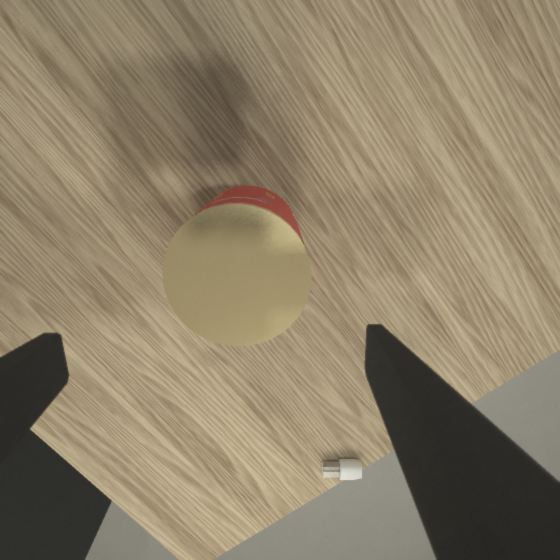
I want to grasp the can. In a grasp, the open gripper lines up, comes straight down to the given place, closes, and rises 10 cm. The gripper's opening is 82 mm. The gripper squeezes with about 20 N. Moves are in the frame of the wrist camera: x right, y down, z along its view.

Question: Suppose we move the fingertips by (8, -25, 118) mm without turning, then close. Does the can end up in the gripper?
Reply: No

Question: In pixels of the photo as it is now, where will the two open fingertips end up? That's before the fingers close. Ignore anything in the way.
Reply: (190, 271) and (336, 268)

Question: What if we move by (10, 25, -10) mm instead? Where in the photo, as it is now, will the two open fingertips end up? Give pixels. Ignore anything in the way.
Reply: (84, 462) and (412, 452)

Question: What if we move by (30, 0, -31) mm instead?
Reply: (135, 384) and (550, 373)

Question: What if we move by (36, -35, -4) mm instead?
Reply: (192, 225) and (503, 218)

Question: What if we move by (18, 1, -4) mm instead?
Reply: (124, 363) and (434, 354)

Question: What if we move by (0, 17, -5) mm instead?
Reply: (55, 425) and (369, 416)
